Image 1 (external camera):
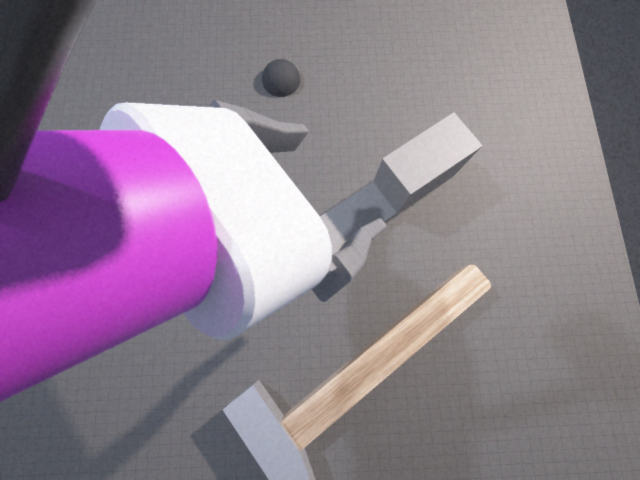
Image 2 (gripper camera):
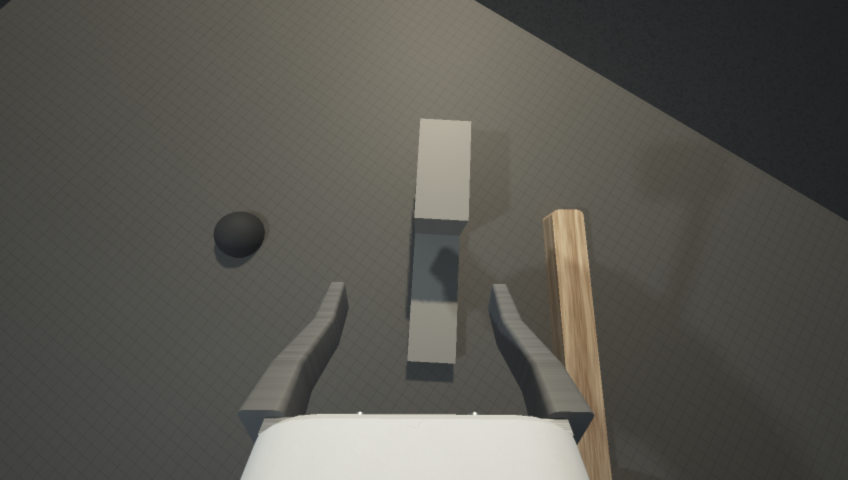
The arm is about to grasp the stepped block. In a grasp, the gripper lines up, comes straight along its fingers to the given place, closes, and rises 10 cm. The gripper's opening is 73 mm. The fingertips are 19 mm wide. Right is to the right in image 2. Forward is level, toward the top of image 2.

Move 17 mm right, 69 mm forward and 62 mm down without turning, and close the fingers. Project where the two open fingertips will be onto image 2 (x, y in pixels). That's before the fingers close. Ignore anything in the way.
(392, 204) and (490, 206)

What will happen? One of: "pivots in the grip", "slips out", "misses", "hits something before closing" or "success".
success
